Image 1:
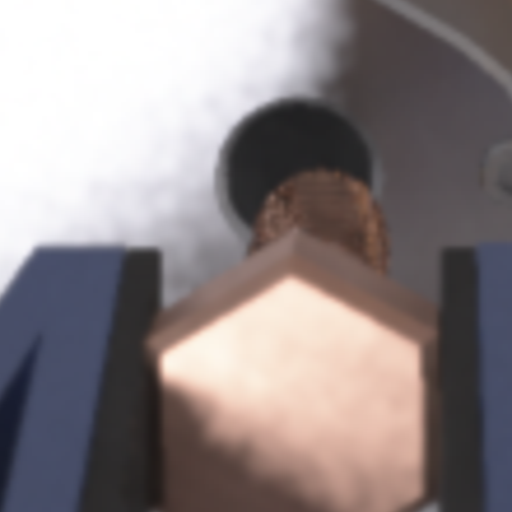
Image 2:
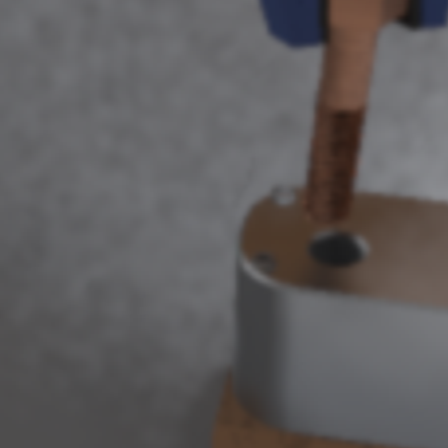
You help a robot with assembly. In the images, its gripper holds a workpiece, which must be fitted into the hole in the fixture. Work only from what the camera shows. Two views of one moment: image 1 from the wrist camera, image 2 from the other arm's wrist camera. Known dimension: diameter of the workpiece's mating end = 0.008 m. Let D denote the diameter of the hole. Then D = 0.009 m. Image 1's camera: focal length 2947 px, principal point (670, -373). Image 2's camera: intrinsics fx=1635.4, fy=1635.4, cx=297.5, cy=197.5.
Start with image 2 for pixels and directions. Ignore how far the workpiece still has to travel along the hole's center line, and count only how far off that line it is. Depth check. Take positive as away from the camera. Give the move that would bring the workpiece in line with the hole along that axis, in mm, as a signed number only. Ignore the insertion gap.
-0.9
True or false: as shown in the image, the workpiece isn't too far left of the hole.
False
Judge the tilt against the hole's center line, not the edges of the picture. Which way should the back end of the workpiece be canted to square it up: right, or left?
It should be canted left.
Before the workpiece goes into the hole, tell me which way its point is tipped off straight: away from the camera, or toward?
Away
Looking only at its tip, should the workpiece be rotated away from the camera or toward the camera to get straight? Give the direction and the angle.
Toward the camera, 6°
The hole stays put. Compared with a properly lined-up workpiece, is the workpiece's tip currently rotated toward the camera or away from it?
The tip is rotated 6° away from the camera.
